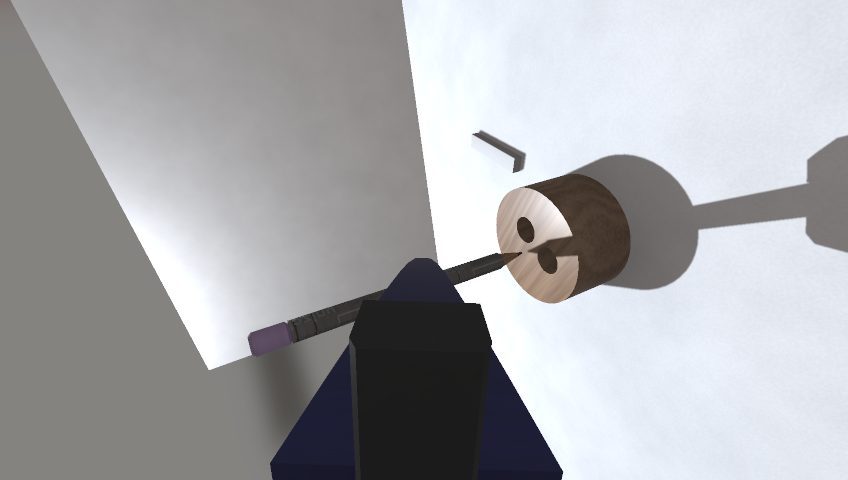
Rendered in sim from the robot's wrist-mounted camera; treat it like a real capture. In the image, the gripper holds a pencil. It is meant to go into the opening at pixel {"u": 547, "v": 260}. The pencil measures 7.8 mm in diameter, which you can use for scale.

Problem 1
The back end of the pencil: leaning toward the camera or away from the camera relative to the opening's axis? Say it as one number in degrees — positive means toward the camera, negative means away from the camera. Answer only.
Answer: 11
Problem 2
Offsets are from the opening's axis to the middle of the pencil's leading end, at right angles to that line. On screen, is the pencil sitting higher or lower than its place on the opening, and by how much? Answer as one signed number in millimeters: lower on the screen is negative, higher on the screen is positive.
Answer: +7.2 mm
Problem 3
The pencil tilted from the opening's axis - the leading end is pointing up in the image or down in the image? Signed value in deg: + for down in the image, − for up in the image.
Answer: 0
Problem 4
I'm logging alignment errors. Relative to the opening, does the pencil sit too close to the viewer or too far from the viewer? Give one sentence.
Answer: It sits too far from the viewer.
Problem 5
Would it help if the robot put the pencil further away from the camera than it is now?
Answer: No
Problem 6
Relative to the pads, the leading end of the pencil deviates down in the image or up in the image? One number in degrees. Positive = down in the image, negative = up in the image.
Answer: -5
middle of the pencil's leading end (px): [521, 252]
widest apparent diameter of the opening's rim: 29 px
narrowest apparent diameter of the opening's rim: 18 px
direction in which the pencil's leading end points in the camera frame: [0.85, -0.22, 0.49]
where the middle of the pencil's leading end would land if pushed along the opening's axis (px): [525, 251]
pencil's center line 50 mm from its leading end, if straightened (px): [428, 285]
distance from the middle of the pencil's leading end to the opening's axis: 14.8 mm
